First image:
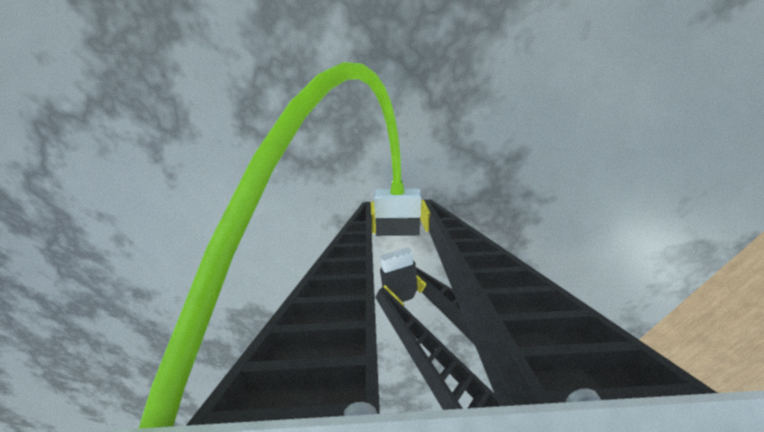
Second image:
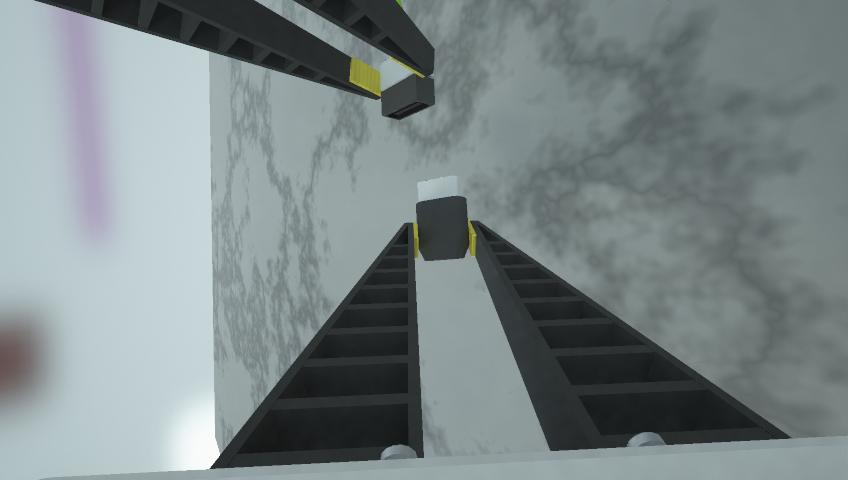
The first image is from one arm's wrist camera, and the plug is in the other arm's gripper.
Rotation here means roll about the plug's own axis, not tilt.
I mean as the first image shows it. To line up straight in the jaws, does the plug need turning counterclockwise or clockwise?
counterclockwise
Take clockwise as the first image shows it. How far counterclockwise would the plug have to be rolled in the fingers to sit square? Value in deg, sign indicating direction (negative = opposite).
29
